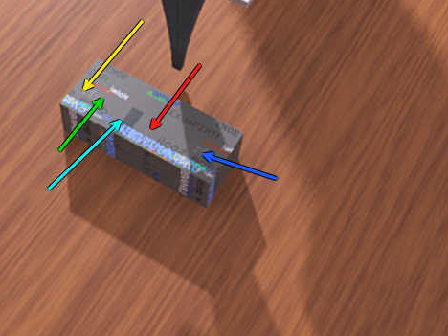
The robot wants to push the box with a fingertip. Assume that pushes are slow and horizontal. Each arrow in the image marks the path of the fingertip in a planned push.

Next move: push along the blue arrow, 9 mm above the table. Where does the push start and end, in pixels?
From (275, 178) to (204, 154)

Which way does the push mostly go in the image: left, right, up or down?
left

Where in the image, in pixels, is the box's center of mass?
(150, 131)

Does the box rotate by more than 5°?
No
